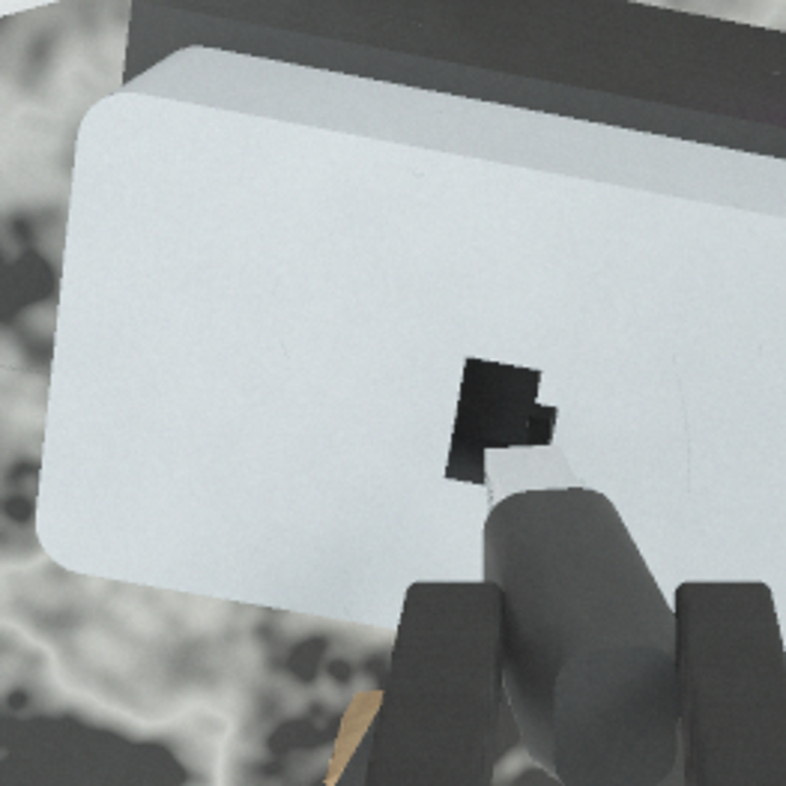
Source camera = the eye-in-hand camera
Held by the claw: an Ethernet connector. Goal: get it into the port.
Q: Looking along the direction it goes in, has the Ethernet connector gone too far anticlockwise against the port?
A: Yes
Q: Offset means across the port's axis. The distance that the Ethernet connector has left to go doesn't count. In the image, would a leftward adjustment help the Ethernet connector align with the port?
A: Yes
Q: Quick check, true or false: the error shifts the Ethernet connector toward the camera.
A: False
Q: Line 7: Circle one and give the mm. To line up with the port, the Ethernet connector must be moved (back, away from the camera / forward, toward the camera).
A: Forward, toward the camera, 3.3 mm
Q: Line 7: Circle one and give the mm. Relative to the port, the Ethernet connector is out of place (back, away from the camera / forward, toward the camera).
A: Back, away from the camera, 3.3 mm
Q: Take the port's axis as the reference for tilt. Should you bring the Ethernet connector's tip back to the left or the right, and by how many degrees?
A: The right, 11.0°
